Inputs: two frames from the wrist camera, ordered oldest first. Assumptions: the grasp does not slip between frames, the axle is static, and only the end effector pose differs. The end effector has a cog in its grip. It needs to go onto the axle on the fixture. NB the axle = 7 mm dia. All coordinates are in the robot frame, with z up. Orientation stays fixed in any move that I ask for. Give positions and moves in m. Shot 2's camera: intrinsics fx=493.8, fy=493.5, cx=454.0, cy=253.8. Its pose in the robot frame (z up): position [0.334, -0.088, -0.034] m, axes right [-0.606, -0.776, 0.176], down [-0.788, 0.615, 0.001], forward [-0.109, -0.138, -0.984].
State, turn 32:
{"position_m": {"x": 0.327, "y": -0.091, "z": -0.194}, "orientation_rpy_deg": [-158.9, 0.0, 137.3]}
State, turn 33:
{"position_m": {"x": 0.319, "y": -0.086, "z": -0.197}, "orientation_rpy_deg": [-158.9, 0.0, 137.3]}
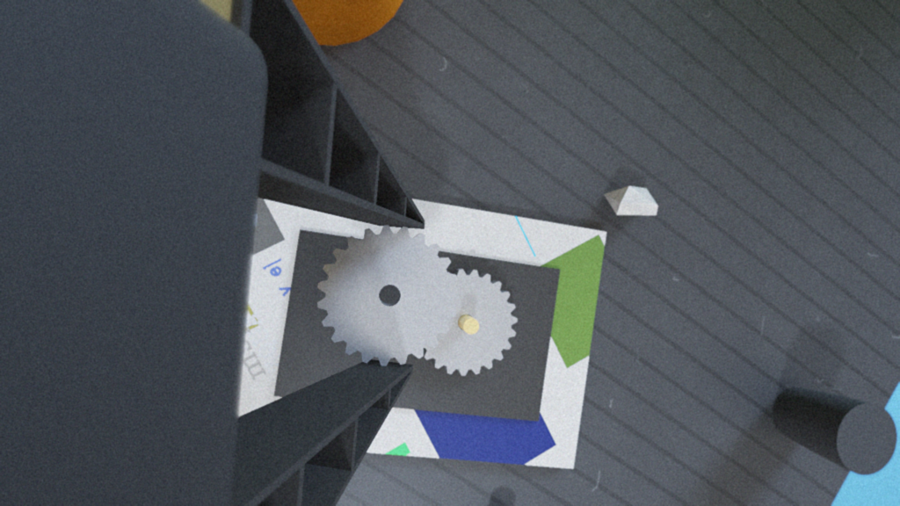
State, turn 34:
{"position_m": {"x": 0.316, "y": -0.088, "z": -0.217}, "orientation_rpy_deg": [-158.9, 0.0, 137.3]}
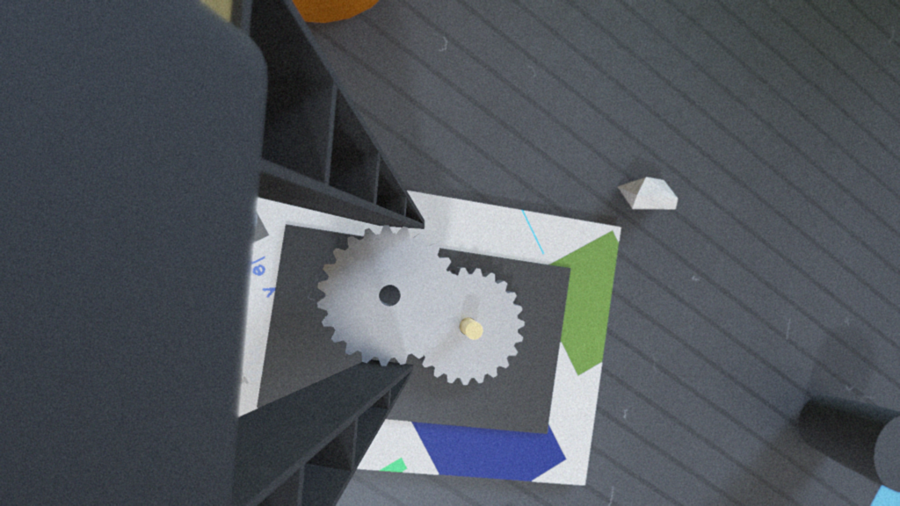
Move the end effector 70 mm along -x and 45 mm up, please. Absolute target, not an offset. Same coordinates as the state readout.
{"x": 0.246, "y": -0.088, "z": -0.172}
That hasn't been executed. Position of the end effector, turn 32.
{"x": 0.327, "y": -0.091, "z": -0.194}
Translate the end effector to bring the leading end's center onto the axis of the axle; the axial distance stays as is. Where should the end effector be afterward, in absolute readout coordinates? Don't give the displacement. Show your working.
Now at {"x": 0.316, "y": -0.088, "z": -0.217}
Move by {"x": -0.034, "y": -0.017, "z": 0.000}
x: 0.316 - 0.034 = 0.282
y: -0.088 - 0.017 = -0.105
z: -0.217 + 0.000 = -0.217
=> {"x": 0.282, "y": -0.105, "z": -0.217}
